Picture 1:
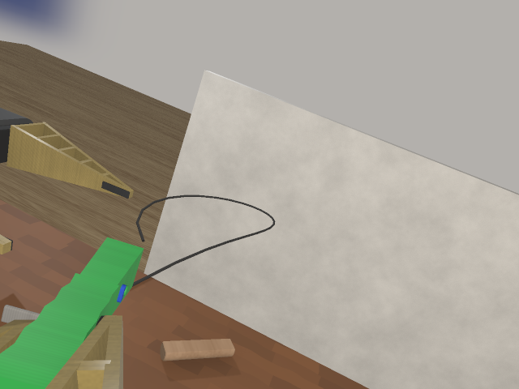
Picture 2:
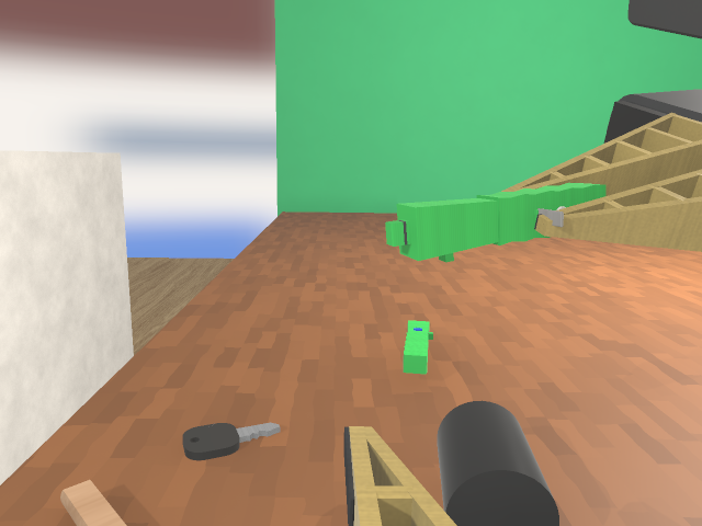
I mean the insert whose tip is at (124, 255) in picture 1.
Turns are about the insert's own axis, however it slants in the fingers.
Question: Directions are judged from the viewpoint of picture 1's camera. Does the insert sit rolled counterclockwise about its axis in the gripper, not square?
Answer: no

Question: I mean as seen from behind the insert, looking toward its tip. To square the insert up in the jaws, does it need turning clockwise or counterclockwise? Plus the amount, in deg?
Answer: counterclockwise, 18°
